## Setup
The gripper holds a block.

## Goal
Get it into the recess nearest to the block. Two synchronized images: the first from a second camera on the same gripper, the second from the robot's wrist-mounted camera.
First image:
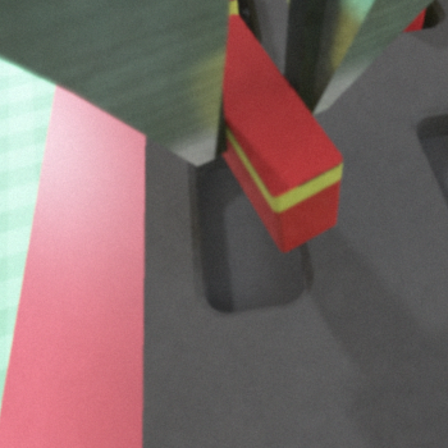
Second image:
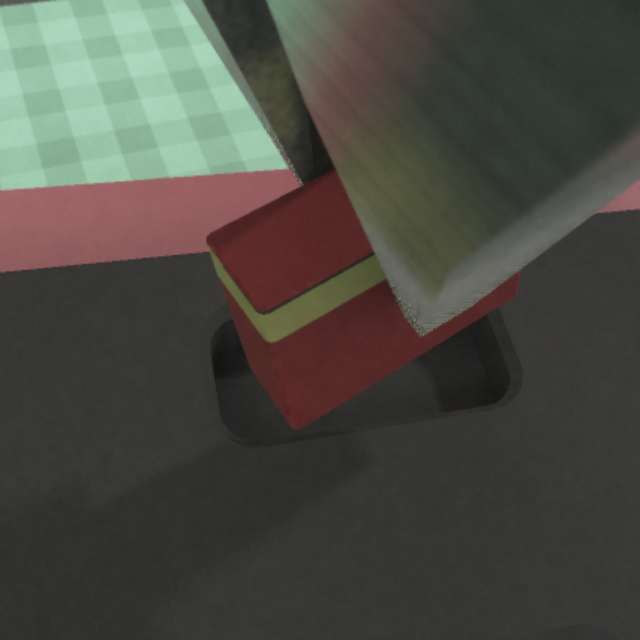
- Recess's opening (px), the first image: [244, 213]
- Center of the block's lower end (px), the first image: [265, 168]
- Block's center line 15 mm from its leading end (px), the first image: [256, 117]
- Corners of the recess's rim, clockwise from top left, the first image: [192, 147], [277, 134], [310, 297], [203, 314]
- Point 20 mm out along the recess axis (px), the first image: [232, 139]
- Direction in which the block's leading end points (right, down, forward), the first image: [0.10, 0.47, 0.88]
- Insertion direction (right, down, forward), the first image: [0.08, 0.62, 0.78]
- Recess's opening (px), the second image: [363, 354]
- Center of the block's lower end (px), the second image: [386, 328]
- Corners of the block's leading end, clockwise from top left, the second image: [246, 363], [464, 238], [520, 294], [295, 433]
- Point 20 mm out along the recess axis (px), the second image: [388, 248]
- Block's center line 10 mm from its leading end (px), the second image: [381, 269]
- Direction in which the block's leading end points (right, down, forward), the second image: [0.05, 0.58, 0.81]
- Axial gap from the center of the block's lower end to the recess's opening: 12.4 mm
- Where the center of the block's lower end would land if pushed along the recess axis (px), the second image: [370, 387]
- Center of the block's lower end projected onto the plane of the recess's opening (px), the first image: [269, 211]
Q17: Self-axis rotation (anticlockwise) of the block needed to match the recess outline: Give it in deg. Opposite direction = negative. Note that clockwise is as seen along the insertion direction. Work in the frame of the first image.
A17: -20
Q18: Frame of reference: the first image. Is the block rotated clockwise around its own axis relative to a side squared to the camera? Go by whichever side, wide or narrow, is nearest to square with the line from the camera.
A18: No
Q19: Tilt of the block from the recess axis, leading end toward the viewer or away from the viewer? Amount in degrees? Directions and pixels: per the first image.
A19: 11° away
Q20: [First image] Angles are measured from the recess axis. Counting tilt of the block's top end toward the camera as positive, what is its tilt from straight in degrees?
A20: 11°
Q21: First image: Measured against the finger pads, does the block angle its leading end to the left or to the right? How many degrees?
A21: 6° right
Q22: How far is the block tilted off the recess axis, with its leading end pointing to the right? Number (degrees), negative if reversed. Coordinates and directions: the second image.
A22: 11
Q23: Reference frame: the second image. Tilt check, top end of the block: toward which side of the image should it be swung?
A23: Right
